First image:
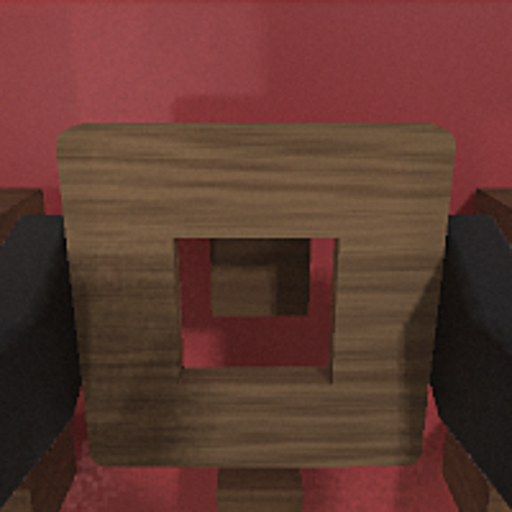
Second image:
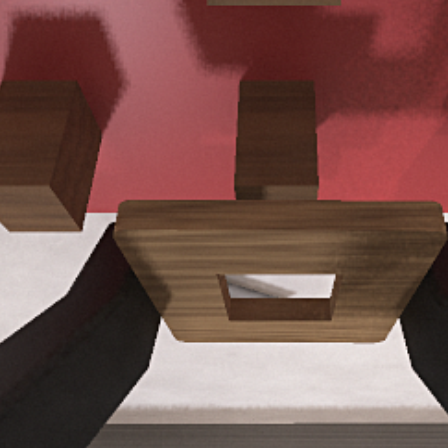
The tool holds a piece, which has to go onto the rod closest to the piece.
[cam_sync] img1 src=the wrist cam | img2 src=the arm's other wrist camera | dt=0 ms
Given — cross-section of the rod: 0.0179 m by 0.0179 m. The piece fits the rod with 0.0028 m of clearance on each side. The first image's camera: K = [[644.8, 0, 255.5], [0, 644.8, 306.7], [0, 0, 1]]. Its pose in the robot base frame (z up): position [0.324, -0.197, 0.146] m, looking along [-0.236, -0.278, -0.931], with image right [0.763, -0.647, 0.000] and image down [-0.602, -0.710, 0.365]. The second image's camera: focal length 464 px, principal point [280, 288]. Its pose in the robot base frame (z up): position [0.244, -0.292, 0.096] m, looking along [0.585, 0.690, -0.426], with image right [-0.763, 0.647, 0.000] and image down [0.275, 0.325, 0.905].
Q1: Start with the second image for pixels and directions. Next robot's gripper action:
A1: It's lined up and straight, so push it straight on.
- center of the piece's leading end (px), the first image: [255, 300]
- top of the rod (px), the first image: [260, 270]
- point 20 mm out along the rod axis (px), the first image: [261, 311]
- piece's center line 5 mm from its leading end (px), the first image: [256, 312]
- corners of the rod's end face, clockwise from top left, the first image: [209, 221], [311, 221], [308, 316], [212, 316]
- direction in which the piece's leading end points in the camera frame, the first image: [0.00, -0.37, 0.93]
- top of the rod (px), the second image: [276, 210]
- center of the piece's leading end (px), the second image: [280, 275]
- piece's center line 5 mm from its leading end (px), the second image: [280, 296]
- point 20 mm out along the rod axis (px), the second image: [276, 291]
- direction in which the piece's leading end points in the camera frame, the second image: [0.00, -0.90, 0.43]
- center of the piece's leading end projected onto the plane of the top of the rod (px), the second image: [280, 211]
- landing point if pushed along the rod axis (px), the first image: [255, 268]
